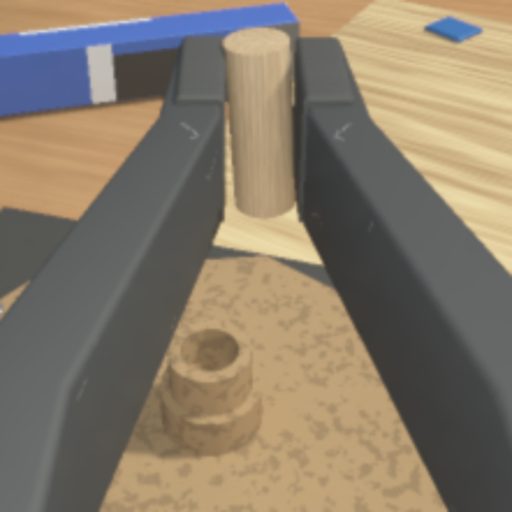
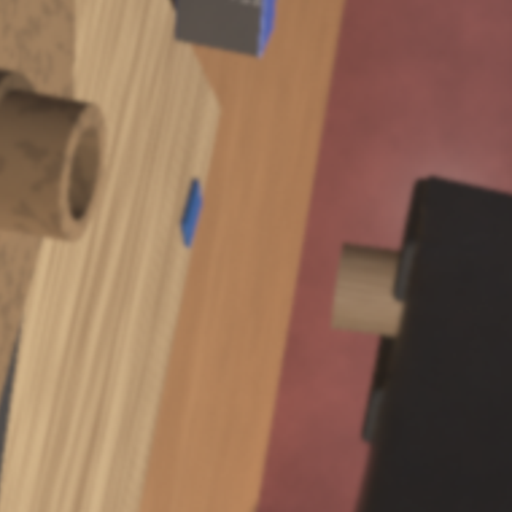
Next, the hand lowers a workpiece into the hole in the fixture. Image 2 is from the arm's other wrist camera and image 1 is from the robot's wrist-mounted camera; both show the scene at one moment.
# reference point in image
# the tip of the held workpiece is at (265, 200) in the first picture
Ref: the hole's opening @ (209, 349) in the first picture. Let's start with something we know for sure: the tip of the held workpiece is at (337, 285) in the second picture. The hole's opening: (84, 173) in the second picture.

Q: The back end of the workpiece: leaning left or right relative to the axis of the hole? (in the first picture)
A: left
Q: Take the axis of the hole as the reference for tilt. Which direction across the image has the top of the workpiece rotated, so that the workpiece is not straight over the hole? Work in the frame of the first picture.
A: Left
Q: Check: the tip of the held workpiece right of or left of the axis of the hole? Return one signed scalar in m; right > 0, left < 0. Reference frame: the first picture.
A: 0.012
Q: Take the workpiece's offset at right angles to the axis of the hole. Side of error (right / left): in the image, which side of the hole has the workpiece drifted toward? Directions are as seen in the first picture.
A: Right
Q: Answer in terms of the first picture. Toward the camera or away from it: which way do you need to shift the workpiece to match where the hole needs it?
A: Toward
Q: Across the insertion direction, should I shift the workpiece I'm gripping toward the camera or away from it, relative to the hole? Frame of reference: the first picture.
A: I should shift it toward the camera.
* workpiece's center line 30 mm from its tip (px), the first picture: (257, 62)
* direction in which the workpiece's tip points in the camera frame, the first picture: [0.06, 0.90, 0.42]
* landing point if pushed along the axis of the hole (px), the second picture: (94, 241)
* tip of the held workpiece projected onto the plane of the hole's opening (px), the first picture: (266, 329)
